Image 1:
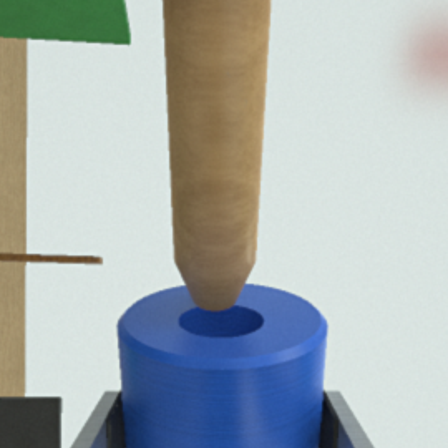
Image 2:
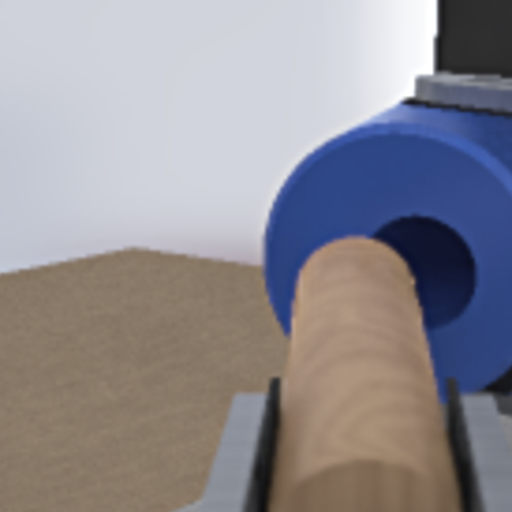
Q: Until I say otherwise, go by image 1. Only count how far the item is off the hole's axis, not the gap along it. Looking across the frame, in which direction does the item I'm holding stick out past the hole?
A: To the left.

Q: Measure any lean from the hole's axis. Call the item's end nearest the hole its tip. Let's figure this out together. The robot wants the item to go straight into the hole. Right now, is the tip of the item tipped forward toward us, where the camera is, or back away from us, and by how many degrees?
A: Back away from us, 15.4 degrees.

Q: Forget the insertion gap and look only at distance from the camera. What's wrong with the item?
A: Too far from the camera.
